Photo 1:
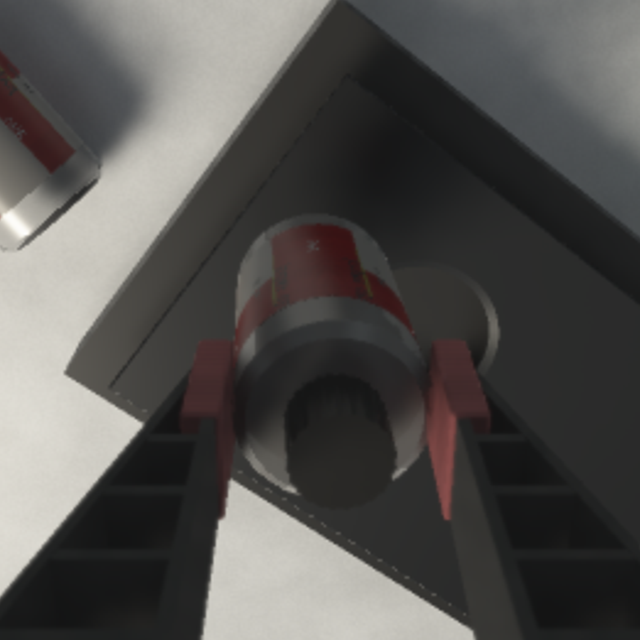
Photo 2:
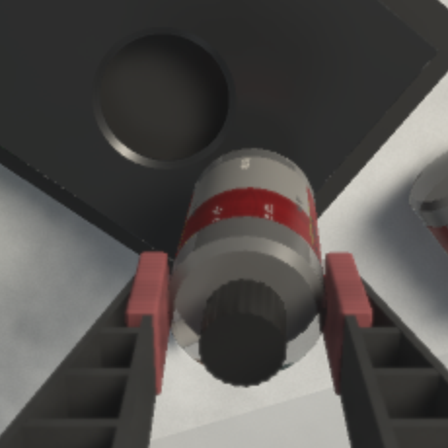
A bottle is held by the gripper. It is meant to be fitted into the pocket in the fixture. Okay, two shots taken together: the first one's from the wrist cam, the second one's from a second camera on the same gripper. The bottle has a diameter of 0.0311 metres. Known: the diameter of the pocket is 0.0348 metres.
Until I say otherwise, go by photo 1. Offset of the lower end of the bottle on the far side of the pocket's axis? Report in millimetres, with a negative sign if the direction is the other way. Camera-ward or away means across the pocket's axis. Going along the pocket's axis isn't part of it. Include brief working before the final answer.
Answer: Photo 1: leading end at (314, 284), pocket at (415, 338)
Photo 2: leading end at (253, 204), pocket at (164, 100)
Let g be the gap along the axis, d the offset away from photo 1's camera, and s the offset to the right in photo 1
s ≈ -20.1 mm
In photo 1 it looks -15.4 mm out along the axis: 0.43 g + 0.9 d + 0.09 s = -15.4
In photo 2 it looks 17.7 mm out along the axis: 0.26 g - 0.86 d + 0.44 s = 17.7
Solving: g = 20.2 mm, d = -24.8 mm
Answer: -24.8

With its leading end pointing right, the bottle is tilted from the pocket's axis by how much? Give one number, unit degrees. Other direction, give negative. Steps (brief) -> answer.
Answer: Leading end at (314, 284)
50 mm back along its center line: (332, 403)
If it were straight, that would be at (314, 403)
The difference has a component of 17.8 px right
At about 6.44 px/mm, that's 17.8 / 6.44 = 2.8 mm
Its tail end leans asin(2.8 / 50) = 3° that way, so its leading end points left
Answer: -3

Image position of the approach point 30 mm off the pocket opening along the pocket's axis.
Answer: (429, 401)

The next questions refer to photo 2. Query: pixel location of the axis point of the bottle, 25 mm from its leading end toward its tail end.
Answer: (250, 246)

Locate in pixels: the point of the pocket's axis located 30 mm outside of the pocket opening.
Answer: (153, 134)

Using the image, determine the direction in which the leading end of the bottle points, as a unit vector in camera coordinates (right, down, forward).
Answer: [0.06, -0.41, 0.91]

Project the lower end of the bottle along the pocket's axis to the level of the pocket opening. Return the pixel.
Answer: (250, 176)

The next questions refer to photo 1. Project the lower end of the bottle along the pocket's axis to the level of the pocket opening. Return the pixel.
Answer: (313, 250)

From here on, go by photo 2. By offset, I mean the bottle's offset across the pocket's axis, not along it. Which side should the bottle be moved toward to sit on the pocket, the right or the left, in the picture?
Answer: left

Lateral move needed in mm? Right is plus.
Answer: -25.4 mm
